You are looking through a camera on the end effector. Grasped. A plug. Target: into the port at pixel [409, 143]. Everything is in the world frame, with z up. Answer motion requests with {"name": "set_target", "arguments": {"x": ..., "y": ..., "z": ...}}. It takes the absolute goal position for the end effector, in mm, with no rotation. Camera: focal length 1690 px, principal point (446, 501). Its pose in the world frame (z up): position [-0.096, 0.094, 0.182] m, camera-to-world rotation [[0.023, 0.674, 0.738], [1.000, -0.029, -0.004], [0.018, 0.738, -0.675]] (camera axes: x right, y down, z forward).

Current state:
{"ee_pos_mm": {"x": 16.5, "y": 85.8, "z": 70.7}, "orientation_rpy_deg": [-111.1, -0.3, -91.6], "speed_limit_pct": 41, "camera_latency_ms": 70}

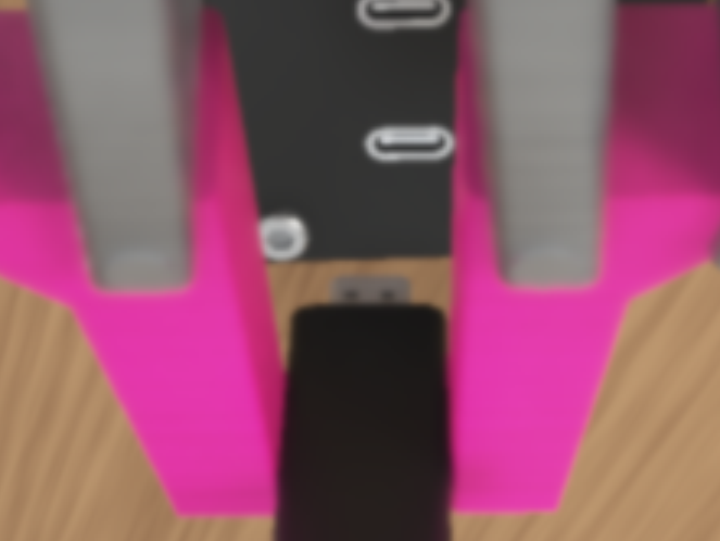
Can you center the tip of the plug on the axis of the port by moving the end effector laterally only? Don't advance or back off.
{"name": "set_target", "arguments": {"x": 22.1, "y": 89.7, "z": 70.7}}
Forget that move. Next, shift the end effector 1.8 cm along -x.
{"name": "set_target", "arguments": {"x": -1.5, "y": 85.8, "z": 70.7}}
